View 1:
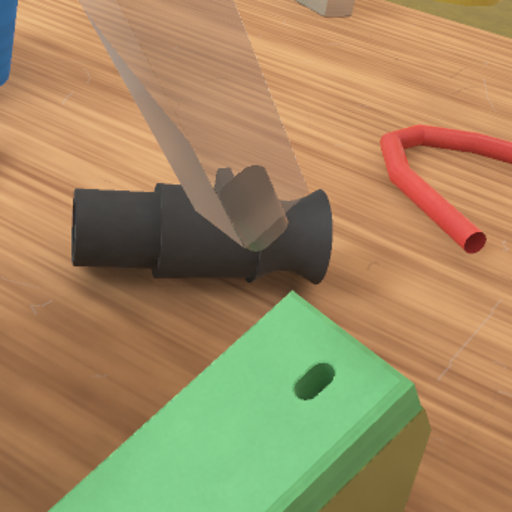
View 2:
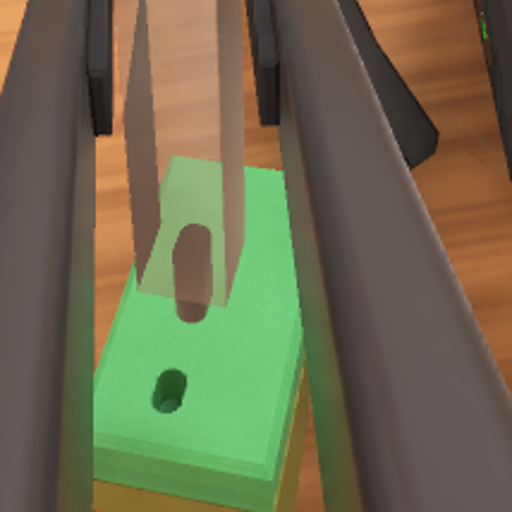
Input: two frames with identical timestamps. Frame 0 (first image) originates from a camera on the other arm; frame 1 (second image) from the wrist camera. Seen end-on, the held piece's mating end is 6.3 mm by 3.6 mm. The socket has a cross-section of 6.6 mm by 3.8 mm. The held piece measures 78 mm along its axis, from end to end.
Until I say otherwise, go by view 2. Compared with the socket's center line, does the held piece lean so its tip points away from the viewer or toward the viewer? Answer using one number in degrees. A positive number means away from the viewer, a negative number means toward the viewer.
-1

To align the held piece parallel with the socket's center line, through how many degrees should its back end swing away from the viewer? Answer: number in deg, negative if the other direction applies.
-1

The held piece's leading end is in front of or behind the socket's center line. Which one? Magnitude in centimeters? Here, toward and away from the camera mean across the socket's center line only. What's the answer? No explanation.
0.61 cm in front

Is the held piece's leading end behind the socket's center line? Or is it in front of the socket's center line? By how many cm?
0.61 cm in front

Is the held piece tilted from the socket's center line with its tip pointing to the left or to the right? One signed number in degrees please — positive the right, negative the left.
0

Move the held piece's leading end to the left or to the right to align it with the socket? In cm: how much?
0.38 cm left

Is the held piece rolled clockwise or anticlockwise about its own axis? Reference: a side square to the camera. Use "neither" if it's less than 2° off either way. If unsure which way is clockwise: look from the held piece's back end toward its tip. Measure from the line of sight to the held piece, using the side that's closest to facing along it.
Clockwise
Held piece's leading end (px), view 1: [266, 233]
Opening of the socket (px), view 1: [314, 380]
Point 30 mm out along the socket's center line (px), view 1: [252, 248]
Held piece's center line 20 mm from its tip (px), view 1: [212, 118]
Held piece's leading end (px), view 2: [194, 302]
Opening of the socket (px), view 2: [169, 389]
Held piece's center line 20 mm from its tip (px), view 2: [188, 174]
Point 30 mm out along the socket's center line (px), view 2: [156, 227]
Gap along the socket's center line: 2.40 cm
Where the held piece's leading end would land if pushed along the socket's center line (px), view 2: [202, 429]
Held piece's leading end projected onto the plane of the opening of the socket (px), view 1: [312, 337]

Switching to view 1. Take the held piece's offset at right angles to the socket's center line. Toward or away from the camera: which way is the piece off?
Away from the camera

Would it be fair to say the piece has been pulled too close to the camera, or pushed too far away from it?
pushed
